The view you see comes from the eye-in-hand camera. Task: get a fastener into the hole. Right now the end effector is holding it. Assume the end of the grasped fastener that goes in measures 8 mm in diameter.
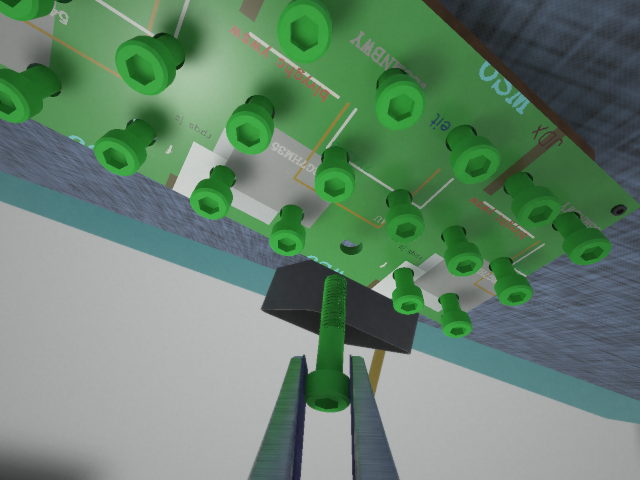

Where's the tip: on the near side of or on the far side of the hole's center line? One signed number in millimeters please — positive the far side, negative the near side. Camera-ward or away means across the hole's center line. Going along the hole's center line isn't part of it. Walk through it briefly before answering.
Tip at (335, 281), hole at (351, 246)
Gap along the axis ≈ 22.8 mm
Pushed straight in, it lands at (336, 239)
Its miss has a component of 7.6 px to the near side
Scale that way ≈ 1.8 px/mm
Offset = 7.6 / 1.8 = 4.2 mm
Answer: -4.2
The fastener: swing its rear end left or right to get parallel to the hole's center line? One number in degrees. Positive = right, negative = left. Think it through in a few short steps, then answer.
Tip at (335, 281)
30 mm back along its center line: (330, 358)
If it were straight, that would be at (335, 358)
The difference has a component of 5.0 px left
At about 3.43 px/mm, that's 5.0 / 3.43 = 1.5 mm
Its rear end leans asin(1.5 / 30) = 3° that way, so its tip points right
Answer: 3
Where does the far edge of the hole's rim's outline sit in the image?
(351, 255)
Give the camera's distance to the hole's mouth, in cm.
14.1 cm
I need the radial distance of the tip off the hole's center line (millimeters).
7.5
